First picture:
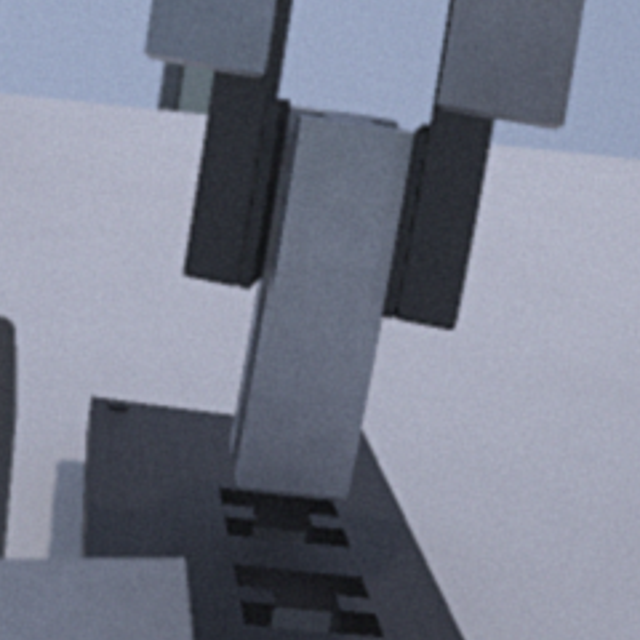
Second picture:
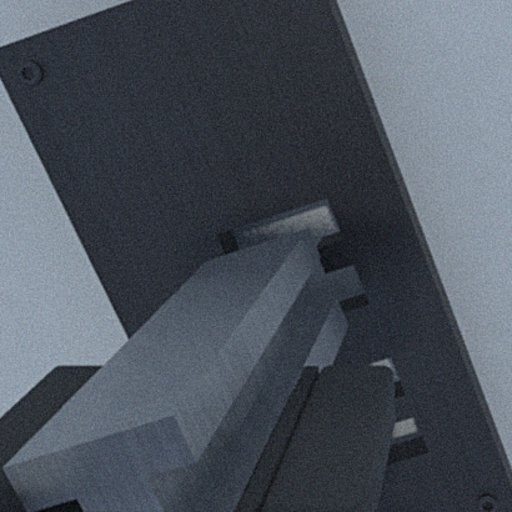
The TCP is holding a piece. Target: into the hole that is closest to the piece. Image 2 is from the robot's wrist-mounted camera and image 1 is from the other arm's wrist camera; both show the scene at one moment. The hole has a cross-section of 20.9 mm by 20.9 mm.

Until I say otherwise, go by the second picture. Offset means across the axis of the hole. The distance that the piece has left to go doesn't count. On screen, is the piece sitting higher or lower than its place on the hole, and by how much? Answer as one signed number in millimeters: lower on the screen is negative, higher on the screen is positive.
-1.0 mm

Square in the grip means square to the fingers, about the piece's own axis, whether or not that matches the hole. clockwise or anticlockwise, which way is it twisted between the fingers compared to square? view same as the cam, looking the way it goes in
anticlockwise

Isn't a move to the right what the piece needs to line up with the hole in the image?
Yes

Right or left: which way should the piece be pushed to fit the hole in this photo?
It should be pushed to the right.
